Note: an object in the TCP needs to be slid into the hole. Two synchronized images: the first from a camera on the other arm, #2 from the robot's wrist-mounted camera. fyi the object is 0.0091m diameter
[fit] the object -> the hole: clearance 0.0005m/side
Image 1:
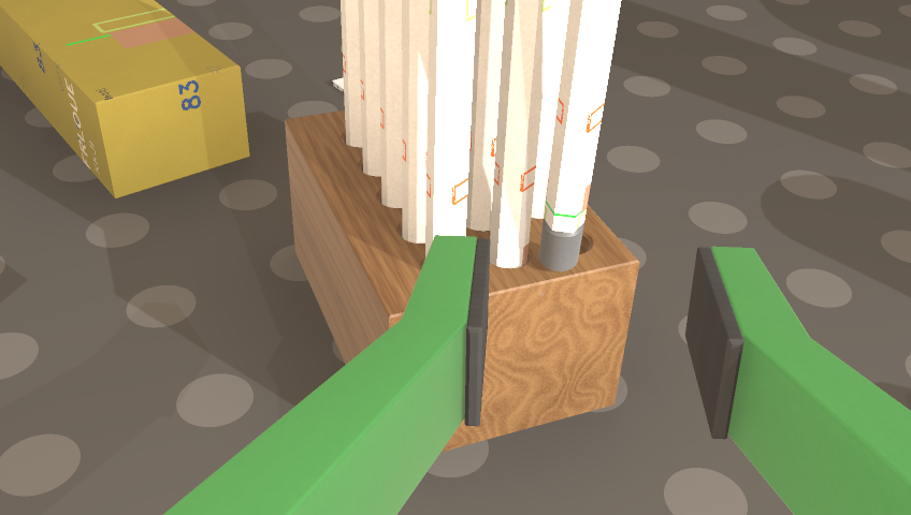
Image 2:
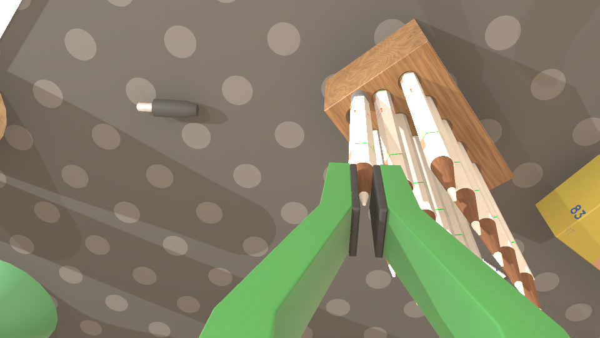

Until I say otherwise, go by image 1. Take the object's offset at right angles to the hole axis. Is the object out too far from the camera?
No
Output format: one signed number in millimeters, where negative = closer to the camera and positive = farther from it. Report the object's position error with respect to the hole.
-10.7
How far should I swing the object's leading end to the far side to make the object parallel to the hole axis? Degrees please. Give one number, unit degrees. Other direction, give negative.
-9.2
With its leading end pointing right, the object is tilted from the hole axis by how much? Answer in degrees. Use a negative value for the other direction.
-1.2
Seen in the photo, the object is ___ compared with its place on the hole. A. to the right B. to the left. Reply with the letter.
B
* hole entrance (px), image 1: [569, 240]
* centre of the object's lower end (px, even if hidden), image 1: [557, 260]
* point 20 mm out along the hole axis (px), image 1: [578, 169]
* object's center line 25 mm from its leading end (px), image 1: [569, 177]
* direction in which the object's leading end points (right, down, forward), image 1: [-0.03, 0.70, 0.71]
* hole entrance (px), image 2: [356, 116]
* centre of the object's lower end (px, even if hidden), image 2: [359, 98]
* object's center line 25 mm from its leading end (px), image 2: [360, 110]
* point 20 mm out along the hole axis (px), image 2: [358, 132]
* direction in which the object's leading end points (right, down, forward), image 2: [0.11, -0.36, 0.93]
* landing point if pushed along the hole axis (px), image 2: [359, 97]
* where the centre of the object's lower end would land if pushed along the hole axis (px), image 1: [557, 265]
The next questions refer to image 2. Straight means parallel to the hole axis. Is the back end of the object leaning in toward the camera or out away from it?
toward
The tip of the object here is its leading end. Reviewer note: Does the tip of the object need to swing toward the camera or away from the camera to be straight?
The tip needs to swing 9.2° toward the camera.
